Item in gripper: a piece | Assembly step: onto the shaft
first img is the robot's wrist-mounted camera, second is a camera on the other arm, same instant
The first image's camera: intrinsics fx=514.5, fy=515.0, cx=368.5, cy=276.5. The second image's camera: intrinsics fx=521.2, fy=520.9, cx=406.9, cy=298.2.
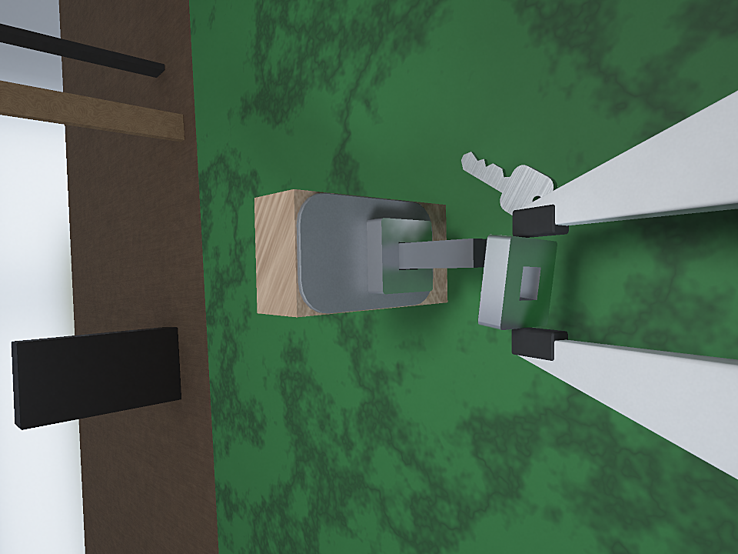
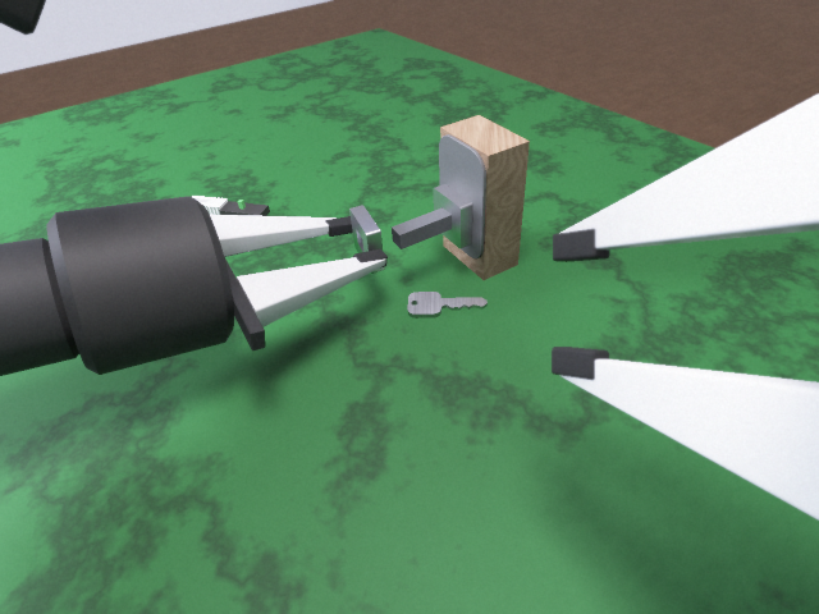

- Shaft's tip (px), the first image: (481, 253)
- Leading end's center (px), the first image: (507, 280)
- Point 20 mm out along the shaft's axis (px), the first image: (536, 250)
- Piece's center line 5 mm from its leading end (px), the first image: (521, 282)
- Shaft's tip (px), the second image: (396, 238)
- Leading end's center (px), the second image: (374, 237)
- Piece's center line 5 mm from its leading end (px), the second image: (365, 239)
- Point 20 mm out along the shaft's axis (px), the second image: (364, 251)
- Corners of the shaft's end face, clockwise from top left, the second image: (391, 227), (399, 235), (401, 249), (392, 241)
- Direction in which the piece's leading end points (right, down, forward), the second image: [0.92, -0.31, 0.26]
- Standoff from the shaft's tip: 9.2 mm
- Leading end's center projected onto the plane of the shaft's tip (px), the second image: (388, 231)
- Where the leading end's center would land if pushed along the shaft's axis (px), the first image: (483, 280)
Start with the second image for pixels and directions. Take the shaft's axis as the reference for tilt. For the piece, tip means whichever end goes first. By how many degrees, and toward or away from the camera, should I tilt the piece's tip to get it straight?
6 degrees, away from the camera.
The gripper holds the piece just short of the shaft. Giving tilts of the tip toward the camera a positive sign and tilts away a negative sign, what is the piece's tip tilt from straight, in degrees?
+6°
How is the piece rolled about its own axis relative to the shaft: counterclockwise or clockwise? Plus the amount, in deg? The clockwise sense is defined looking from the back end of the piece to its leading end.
2° clockwise
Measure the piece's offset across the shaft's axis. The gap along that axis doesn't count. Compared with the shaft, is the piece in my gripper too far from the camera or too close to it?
It's too far from the camera.
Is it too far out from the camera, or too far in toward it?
Too far out from the camera, 7.6 mm.
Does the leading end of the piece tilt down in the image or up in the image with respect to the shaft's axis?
Down
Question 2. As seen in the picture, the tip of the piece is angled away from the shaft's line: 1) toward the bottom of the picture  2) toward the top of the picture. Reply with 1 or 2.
1
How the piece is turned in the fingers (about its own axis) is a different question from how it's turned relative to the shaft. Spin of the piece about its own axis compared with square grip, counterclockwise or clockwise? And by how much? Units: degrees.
0°
